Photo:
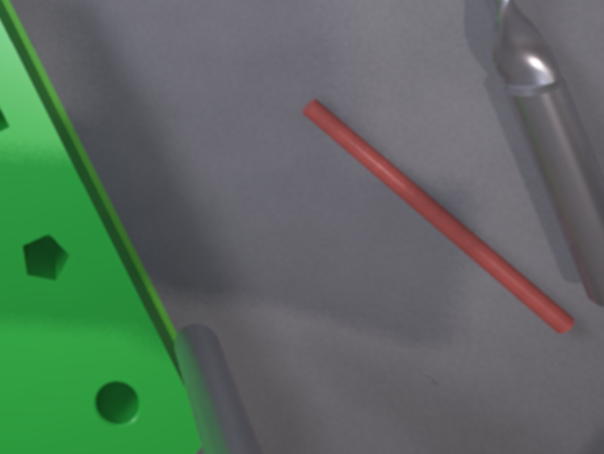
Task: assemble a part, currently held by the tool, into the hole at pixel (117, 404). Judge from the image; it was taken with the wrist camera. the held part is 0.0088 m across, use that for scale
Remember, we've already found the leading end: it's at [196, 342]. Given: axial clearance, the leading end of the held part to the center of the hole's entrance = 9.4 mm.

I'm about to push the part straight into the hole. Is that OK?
Not yet. Shift the part 19 mm left and 15 mm away from the camera. Then push it straight in.

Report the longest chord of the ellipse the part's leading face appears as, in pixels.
36

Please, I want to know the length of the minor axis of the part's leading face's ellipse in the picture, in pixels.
34

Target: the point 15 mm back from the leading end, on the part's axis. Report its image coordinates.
[212, 393]

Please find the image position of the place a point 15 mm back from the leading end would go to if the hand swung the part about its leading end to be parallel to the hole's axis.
[213, 390]

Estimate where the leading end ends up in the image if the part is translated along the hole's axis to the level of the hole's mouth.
[186, 318]

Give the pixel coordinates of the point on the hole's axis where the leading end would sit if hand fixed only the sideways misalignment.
[122, 434]
